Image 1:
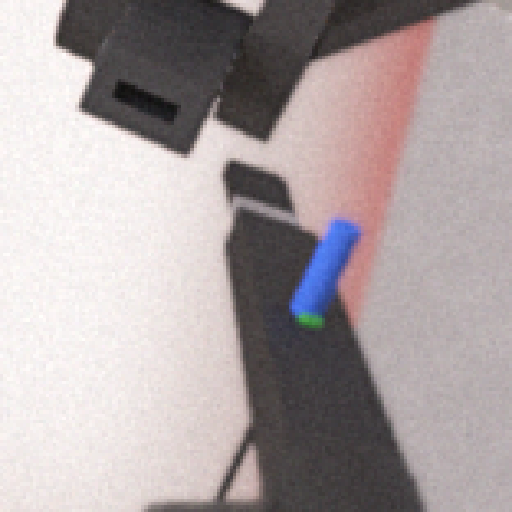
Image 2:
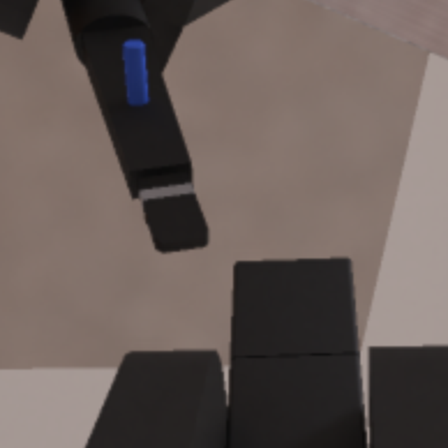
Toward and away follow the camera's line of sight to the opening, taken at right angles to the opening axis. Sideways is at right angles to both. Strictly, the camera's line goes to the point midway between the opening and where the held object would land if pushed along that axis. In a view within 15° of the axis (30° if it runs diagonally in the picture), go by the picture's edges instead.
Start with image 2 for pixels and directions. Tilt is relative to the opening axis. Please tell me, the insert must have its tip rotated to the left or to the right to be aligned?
To the left.
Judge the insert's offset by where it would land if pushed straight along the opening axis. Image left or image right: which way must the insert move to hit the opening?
Image right
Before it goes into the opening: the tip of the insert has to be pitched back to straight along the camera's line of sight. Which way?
Away from the lens
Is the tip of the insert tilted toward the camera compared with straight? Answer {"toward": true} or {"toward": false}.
{"toward": true}
